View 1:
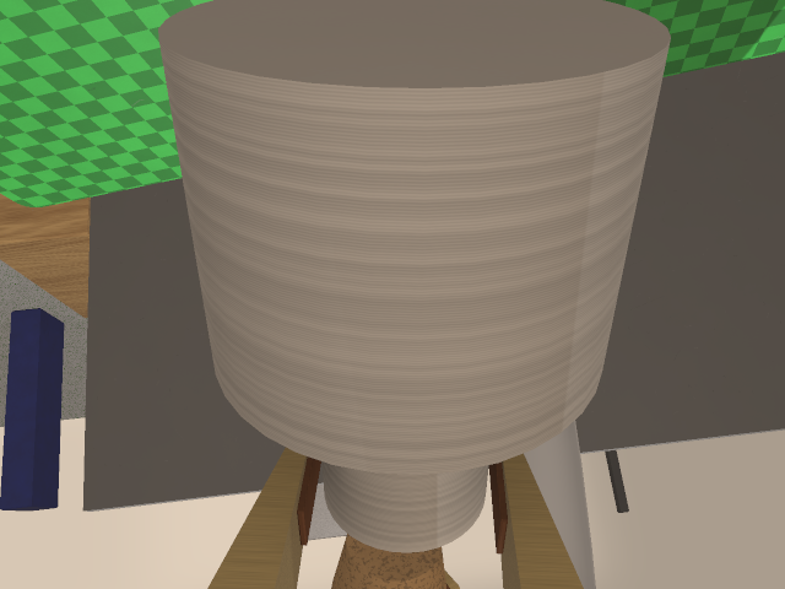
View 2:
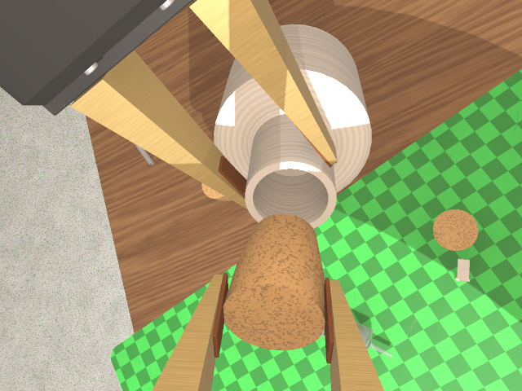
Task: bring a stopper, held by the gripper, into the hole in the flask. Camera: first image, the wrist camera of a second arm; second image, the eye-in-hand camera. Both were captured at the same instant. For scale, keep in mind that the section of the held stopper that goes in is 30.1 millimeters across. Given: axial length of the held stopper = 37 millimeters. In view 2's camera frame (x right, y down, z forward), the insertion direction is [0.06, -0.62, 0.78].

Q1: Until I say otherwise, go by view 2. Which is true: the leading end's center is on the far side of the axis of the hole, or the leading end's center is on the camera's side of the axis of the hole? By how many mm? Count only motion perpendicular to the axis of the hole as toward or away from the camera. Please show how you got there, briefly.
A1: View 2: leading end at (285, 237), hole at (290, 199)
View 1: leading end at (394, 540), hole at (404, 484)
Let g be the gap along the axis, d the offset away from view 2's camera, and s the offset to the right in view 2
s ≈ -1.6 mm
In view 2 it looks 14.2 mm out along the axis: 0.62 g + 0.78 d + 0.01 s = 14.2
In view 1 it looks 13.4 mm out along the axis: 0.68 g - 0.6 d - 0.42 s = 13.4
Solving: g = 20.5 mm, d = 2.0 mm
So: 2.0 mm to the far side
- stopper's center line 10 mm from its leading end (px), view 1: (391, 568)
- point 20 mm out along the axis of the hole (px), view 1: (403, 542)
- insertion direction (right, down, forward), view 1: [0.00, -0.85, -0.53]
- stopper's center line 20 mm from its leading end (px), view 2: (279, 277)
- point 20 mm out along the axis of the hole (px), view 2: (289, 233)
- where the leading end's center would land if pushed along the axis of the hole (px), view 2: (286, 203)
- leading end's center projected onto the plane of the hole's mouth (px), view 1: (394, 482)
